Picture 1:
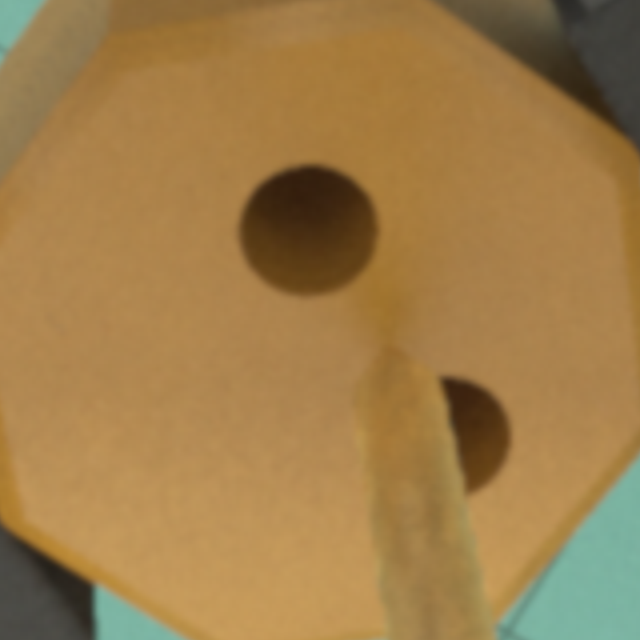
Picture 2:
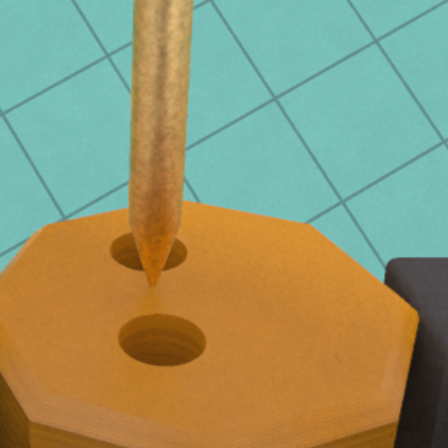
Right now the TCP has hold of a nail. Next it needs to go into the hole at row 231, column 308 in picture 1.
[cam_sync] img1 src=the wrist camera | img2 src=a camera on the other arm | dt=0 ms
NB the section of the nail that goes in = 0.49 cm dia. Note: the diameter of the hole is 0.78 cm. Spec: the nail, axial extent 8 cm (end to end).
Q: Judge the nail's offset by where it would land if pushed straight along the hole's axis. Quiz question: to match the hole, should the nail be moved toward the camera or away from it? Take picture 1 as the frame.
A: Toward it

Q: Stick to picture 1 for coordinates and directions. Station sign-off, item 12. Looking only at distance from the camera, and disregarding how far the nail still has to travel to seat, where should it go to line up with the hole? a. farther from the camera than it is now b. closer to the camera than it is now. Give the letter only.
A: b

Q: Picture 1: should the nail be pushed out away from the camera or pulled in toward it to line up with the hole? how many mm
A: pulled in toward the camera, 8 mm

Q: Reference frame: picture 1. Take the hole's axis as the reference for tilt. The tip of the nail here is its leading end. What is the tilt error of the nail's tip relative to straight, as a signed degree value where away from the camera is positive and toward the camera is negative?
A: +2°

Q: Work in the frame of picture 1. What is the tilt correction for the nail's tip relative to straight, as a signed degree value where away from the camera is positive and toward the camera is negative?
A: -2°

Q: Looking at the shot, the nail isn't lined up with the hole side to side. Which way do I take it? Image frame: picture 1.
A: Left

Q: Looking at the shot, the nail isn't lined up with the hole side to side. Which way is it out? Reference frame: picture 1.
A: Right

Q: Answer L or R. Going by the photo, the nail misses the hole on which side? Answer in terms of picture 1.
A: R
